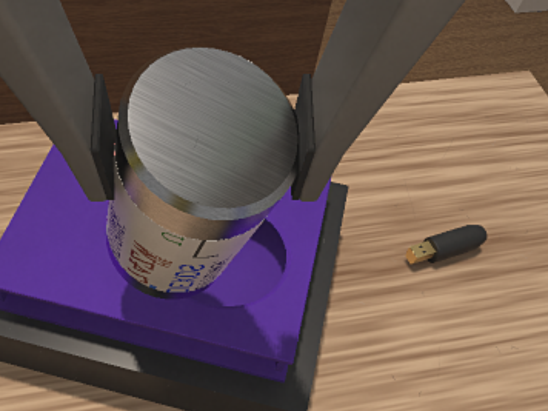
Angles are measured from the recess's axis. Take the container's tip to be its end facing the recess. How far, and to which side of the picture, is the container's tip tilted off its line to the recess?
11° to the left
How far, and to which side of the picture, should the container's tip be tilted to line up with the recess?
11° to the right
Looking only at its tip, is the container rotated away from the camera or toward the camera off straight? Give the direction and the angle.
Away from the camera, 16°
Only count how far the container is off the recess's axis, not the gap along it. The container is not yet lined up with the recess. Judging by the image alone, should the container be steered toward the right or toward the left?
Toward the right
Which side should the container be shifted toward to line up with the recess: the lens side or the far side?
the far side
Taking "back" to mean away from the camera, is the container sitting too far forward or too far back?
too far forward
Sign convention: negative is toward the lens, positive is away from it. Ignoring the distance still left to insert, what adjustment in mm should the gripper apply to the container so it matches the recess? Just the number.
17
